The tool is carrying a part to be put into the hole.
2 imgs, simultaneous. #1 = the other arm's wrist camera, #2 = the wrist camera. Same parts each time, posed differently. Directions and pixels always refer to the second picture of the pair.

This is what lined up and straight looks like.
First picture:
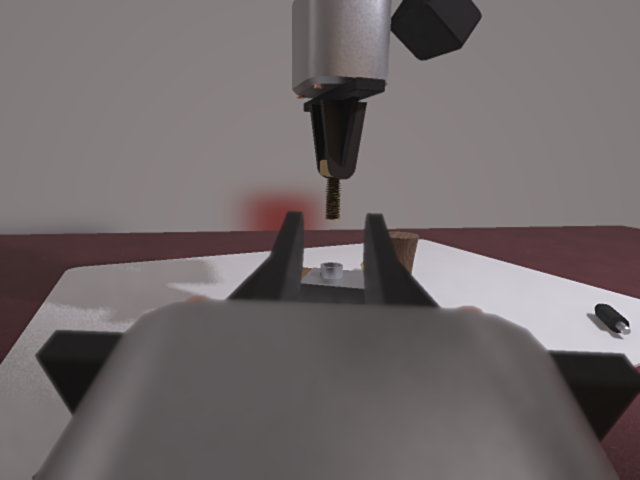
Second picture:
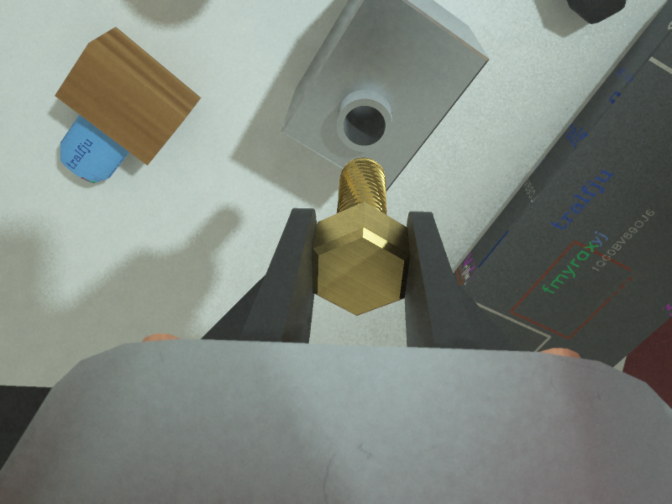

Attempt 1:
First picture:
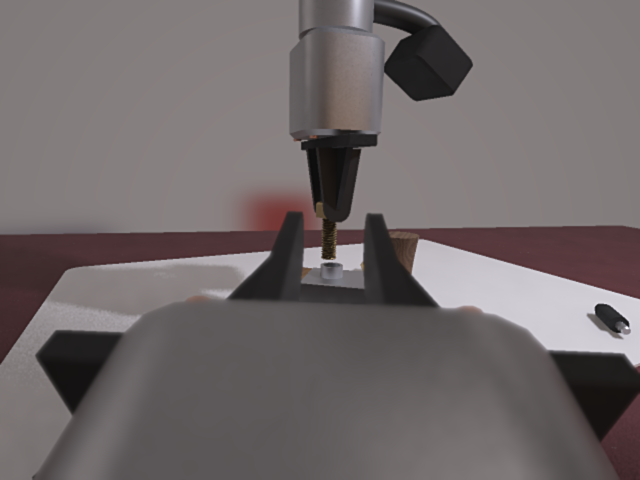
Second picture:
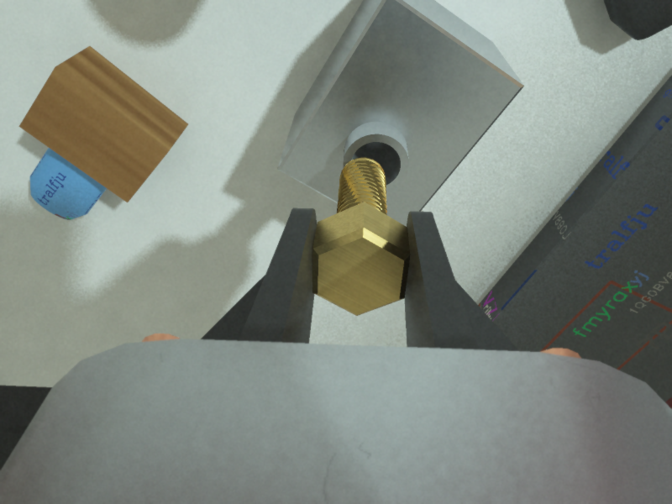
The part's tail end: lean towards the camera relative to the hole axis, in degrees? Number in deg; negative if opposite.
0
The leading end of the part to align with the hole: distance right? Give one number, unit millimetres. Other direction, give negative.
+3
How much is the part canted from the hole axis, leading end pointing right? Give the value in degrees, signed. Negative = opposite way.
0
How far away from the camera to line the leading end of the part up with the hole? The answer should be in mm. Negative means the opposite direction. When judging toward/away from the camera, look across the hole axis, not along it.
-1
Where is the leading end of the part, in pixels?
(362, 177)

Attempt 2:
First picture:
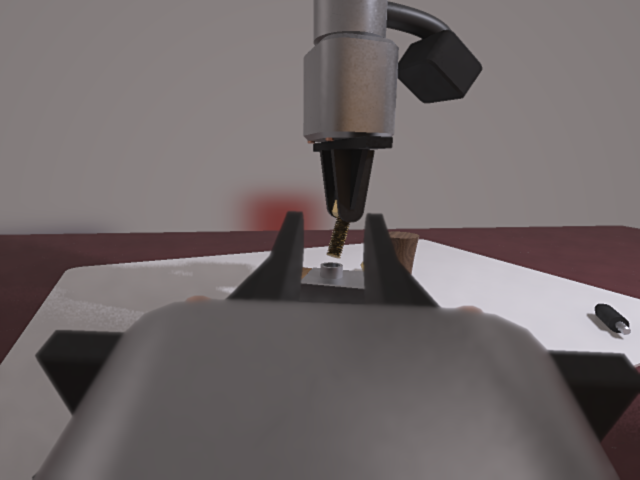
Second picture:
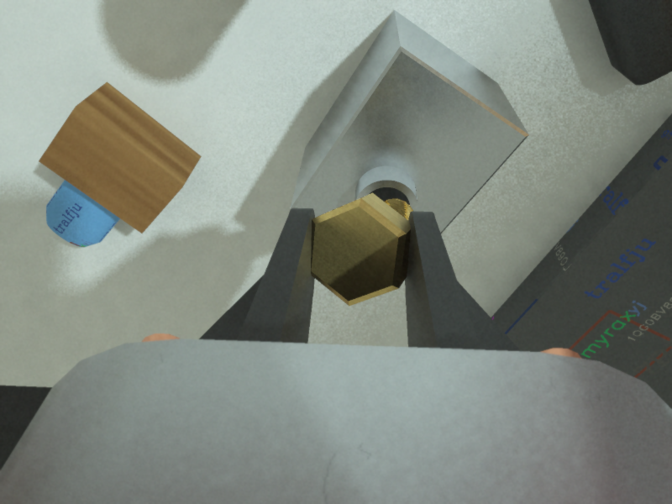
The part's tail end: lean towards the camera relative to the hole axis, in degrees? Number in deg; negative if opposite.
+23
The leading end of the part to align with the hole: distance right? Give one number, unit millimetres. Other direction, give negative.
-2
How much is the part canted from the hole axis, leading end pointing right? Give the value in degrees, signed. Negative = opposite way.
+11
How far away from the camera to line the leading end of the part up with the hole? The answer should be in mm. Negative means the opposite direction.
0
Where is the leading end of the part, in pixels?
(394, 220)
